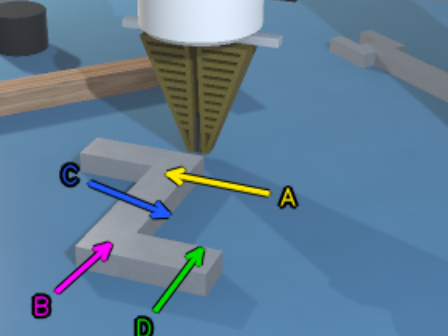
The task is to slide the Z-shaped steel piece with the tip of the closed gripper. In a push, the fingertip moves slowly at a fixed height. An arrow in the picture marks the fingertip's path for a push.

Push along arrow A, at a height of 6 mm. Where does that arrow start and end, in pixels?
From (267, 193) to (168, 173)

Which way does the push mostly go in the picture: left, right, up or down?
left

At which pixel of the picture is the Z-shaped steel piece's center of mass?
(145, 207)

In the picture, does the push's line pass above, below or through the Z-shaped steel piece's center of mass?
Above it

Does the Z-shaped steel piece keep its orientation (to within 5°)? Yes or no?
No
